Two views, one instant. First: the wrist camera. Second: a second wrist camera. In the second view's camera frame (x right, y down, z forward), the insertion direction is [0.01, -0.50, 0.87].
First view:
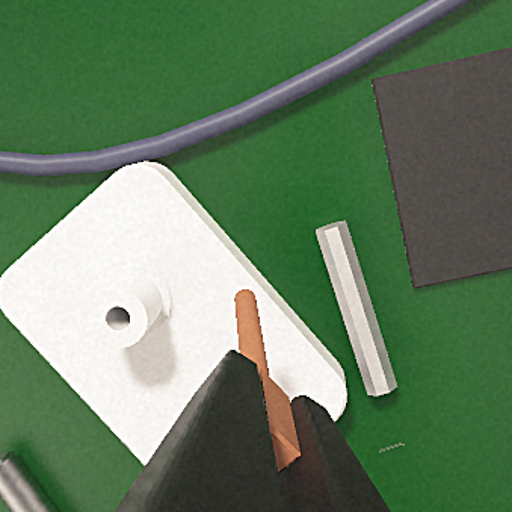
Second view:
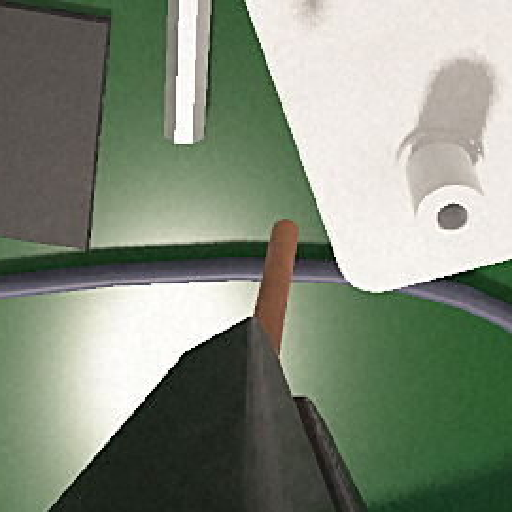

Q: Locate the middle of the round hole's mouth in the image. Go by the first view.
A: (117,319)

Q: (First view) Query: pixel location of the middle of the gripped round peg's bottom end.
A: (245,298)

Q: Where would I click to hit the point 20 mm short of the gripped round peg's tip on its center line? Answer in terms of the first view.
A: (249,333)

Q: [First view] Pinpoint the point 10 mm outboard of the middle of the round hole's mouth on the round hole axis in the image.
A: (105,331)

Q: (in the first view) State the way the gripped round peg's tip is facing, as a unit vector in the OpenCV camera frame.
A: [-0.10, -0.26, 0.96]

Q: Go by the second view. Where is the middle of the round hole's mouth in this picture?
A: (452,217)

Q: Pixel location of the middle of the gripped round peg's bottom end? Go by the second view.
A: (285,229)

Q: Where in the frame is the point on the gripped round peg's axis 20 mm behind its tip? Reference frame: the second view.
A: (275,283)

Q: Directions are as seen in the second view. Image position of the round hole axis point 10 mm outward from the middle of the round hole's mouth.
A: (461,247)

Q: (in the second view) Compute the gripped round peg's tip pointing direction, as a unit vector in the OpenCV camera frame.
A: [0.10, -0.37, 0.92]

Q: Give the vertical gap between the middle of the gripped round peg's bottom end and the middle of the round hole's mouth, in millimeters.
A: 11.3

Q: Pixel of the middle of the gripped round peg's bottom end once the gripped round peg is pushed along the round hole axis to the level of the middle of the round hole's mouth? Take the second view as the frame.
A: (285,196)

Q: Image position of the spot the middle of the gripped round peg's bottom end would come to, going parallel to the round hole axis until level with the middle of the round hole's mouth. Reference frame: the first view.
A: (249,286)

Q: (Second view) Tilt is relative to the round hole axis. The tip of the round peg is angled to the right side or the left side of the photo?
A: It is angled to the right side.

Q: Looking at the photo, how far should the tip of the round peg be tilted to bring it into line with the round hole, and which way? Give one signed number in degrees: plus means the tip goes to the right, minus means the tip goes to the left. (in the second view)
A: -3°

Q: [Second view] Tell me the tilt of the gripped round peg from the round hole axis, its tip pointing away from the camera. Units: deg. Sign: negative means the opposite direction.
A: 9

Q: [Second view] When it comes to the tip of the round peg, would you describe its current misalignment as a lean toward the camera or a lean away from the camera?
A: Away

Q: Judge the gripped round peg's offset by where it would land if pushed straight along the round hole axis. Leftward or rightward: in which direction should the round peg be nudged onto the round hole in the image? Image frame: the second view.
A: Rightward

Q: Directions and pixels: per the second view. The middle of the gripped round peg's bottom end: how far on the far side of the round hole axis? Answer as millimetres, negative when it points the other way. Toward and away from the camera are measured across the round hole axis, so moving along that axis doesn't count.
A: -9.9

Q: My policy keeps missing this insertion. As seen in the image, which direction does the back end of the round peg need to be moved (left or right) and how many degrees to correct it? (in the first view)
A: Left, 8 degrees

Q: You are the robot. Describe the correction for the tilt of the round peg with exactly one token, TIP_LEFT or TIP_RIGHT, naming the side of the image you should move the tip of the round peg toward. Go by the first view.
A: TIP_RIGHT
